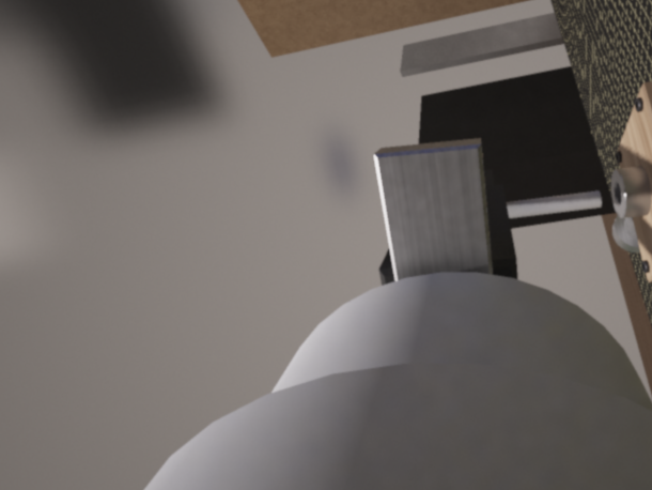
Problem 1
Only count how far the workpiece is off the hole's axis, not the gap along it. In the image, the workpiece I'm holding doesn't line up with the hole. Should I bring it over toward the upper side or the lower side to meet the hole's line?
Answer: upper

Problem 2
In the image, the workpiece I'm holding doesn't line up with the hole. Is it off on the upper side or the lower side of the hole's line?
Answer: lower
